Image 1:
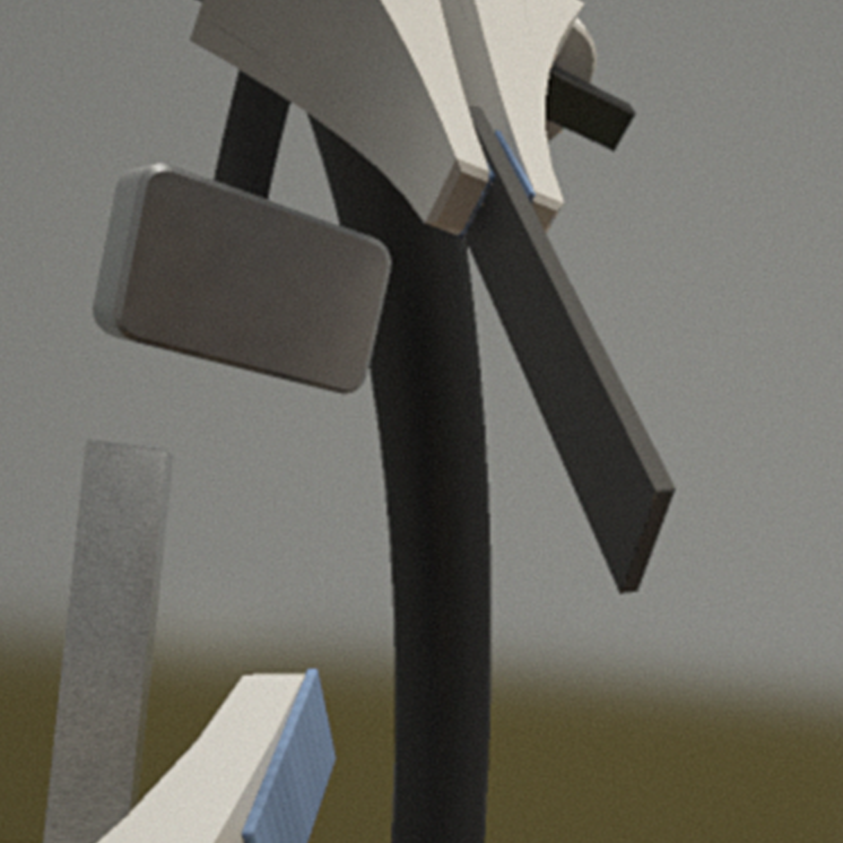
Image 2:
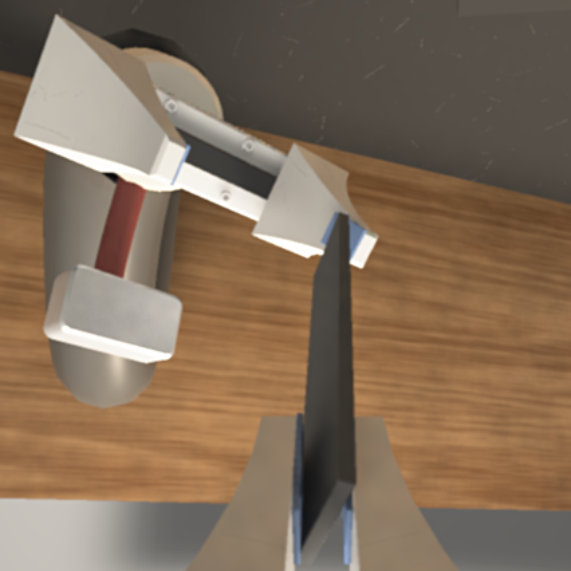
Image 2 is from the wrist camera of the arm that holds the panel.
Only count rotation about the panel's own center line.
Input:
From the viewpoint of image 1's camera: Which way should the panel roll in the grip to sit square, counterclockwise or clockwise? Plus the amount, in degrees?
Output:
20° clockwise
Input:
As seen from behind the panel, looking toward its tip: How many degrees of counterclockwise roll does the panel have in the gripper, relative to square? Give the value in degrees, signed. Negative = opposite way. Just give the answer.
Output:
-20
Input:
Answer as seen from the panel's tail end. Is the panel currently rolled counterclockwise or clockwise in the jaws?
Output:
Clockwise
